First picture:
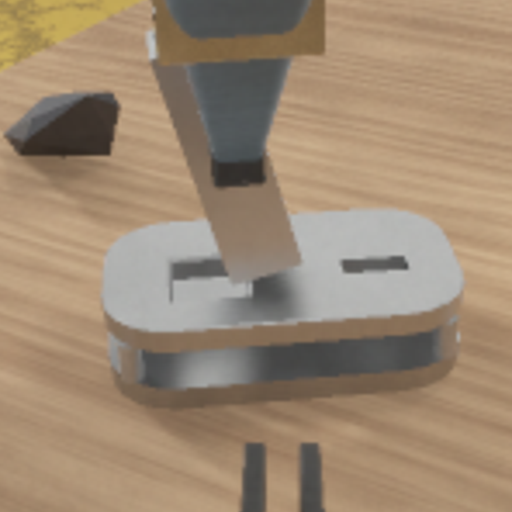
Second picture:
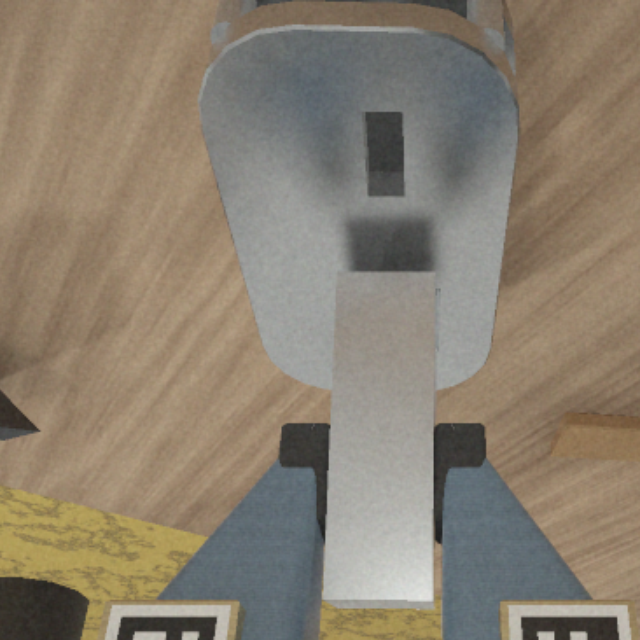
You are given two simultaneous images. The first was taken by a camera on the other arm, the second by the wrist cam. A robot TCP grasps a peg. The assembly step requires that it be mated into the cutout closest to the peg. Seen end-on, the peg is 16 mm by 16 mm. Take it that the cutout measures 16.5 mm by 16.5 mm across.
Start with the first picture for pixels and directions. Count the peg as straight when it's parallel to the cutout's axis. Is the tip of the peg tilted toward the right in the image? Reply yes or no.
yes
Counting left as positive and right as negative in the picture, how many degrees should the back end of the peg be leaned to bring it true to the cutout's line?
-14.3°
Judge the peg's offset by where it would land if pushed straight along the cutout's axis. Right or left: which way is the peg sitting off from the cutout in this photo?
right
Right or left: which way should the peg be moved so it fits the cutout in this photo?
left
